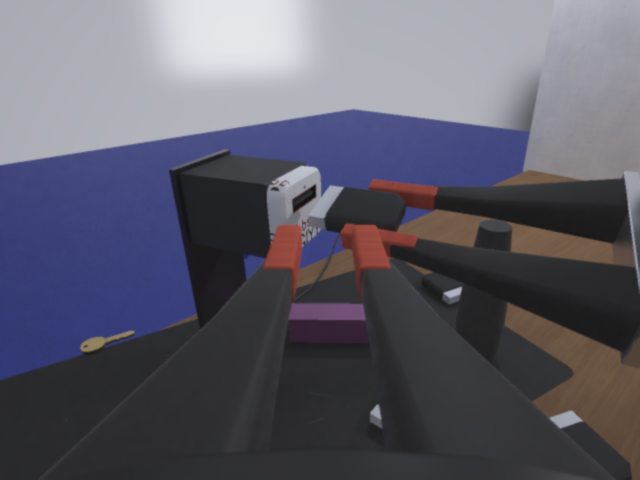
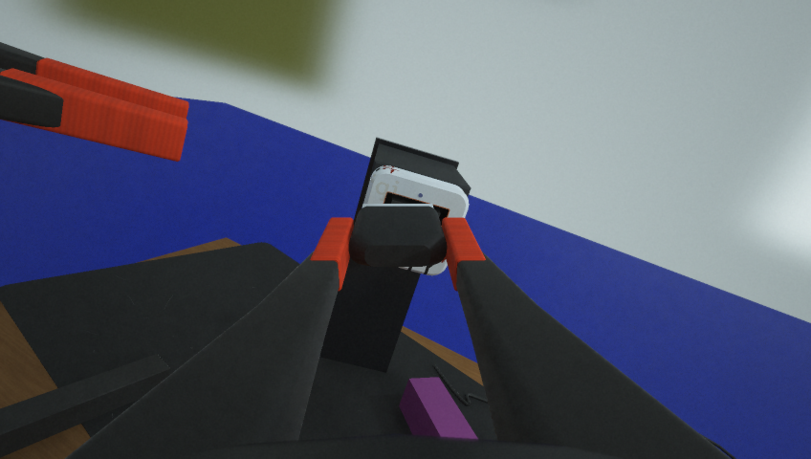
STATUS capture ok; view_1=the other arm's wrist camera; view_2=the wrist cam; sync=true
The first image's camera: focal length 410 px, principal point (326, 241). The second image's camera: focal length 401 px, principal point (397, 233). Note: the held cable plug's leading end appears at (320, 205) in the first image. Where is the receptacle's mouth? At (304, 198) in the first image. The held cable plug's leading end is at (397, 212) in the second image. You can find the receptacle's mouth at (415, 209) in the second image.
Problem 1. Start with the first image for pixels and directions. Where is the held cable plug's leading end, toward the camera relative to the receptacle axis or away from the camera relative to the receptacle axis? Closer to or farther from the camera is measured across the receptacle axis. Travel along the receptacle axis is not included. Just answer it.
Toward
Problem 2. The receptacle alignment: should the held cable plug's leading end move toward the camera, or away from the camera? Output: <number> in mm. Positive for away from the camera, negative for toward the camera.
8.8
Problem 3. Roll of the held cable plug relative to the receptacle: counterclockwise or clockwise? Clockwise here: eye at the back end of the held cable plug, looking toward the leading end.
Counterclockwise
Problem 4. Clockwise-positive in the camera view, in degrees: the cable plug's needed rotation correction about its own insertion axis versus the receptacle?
16.5°
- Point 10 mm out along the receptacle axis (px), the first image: (319, 200)
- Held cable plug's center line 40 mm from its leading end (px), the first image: (387, 216)
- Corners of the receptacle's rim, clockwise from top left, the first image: (292, 199), (315, 184), (316, 196), (293, 213)
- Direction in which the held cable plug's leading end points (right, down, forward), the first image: [-0.90, -0.18, 0.39]
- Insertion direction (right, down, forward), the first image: [-0.91, -0.16, 0.39]
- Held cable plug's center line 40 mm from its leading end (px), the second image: (397, 247)
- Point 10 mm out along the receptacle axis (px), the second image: (417, 215)
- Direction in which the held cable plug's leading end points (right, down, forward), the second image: [0.00, -0.35, 0.94]
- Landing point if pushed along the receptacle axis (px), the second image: (397, 202)
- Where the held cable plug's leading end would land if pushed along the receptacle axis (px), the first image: (297, 202)
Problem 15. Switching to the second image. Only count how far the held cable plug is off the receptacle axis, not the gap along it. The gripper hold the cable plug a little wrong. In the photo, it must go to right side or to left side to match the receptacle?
Right side
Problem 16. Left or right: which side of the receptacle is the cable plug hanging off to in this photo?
left
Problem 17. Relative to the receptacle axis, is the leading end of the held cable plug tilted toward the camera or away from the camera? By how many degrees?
Toward, 0.7°
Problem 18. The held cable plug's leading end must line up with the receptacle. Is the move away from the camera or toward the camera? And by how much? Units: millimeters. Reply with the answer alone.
Away, 4.1 mm
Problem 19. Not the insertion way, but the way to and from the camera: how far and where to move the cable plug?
4.1 mm farther from the camera
